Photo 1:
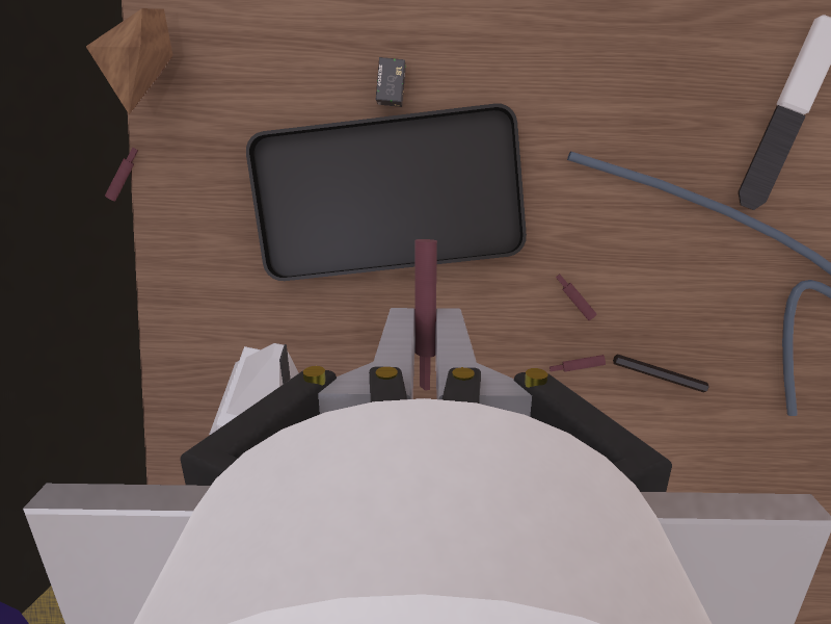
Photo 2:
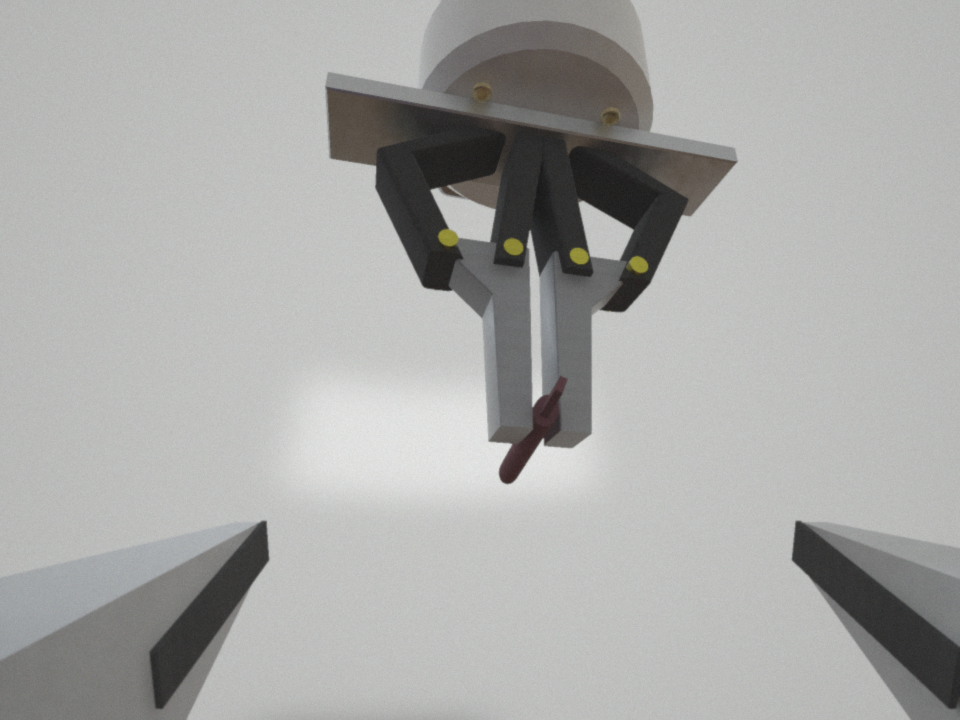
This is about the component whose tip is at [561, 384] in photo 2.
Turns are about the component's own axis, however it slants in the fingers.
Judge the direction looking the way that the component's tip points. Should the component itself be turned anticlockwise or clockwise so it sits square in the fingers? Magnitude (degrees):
Clockwise, 23°
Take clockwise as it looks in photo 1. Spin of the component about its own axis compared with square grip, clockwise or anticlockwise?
Anticlockwise
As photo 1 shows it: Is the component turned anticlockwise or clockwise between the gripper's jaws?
Anticlockwise
